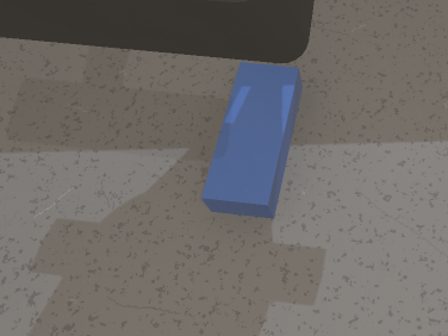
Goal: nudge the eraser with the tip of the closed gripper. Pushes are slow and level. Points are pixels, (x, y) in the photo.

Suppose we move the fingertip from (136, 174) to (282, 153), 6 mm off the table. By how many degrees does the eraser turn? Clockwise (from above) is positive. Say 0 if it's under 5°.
-45
